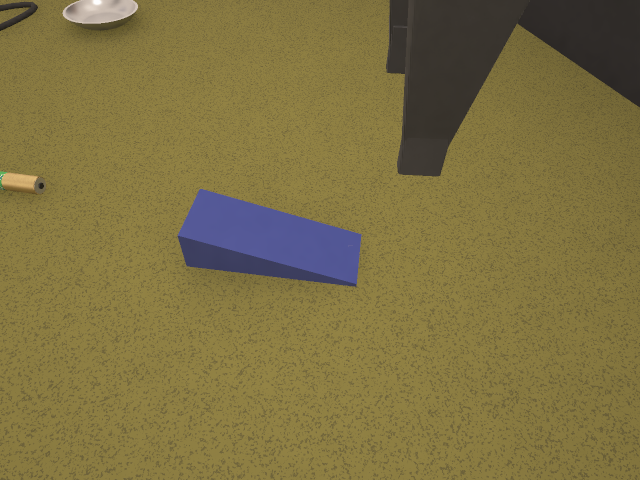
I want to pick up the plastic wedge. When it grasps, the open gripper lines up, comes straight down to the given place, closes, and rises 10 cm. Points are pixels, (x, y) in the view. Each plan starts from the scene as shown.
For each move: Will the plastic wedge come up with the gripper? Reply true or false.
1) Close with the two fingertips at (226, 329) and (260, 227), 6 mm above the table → false
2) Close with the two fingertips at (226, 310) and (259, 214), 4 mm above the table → true
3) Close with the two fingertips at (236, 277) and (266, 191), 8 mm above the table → true
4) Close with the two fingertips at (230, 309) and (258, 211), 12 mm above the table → true
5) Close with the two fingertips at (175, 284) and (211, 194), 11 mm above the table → true
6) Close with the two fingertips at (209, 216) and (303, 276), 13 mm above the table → false
